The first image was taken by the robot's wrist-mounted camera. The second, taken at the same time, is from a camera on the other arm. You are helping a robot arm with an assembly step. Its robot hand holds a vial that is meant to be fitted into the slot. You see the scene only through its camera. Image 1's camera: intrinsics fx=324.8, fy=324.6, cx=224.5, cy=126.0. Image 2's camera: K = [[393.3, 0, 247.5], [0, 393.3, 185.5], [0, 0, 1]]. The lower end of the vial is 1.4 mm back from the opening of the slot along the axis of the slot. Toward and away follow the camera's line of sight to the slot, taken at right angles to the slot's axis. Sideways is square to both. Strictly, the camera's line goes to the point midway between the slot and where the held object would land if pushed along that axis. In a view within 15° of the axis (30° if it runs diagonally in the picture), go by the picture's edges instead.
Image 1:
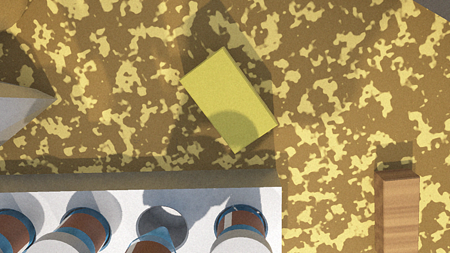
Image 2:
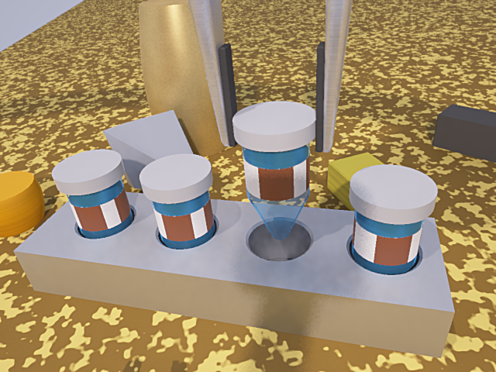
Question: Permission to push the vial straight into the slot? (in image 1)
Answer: Yes. It's lined up and straight, so guide it straight in.
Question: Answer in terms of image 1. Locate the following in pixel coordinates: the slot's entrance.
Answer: (162, 229)
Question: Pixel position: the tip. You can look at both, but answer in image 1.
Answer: (162, 231)
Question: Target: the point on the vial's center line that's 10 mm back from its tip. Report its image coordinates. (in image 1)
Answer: (157, 243)
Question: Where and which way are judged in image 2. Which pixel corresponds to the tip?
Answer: (280, 235)
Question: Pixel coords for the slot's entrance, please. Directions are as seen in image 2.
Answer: (279, 237)
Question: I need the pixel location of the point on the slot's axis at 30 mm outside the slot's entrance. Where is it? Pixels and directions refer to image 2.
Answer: (276, 173)
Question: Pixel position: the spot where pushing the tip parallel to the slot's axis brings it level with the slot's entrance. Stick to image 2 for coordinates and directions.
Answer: (280, 237)
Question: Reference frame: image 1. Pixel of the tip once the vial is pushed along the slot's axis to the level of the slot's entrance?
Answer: (163, 230)
